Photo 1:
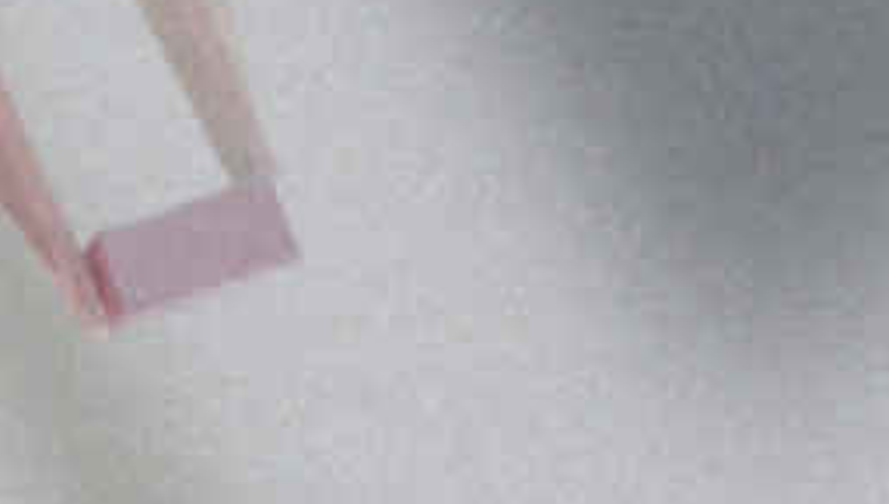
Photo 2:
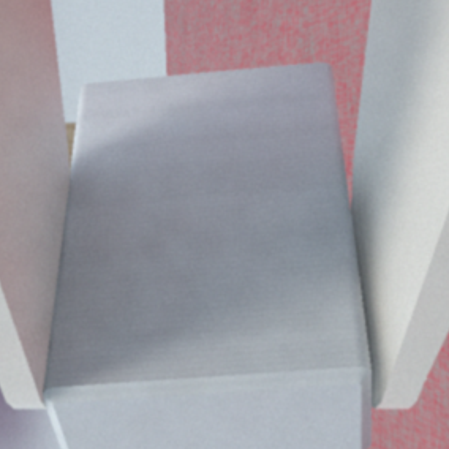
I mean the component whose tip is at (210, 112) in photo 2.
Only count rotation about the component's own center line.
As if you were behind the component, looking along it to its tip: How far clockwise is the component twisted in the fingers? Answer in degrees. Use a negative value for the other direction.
-6
